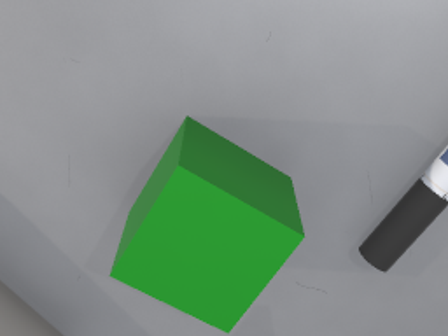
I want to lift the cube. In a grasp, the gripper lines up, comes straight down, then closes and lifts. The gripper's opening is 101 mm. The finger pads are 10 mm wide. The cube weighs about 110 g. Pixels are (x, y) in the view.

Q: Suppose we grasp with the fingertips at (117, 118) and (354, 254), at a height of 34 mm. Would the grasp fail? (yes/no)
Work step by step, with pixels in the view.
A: Way in: clear.
The fingers overlap it by 16 mm from their tips.
Width at the pads: 49 mm
Once gripped, the pads press on it head-on.
Weight: about 110 g
Center of mass: (207, 223), 24 mm horizontally from the middle of where it's gripped
The pads can hold that.
Answer: no
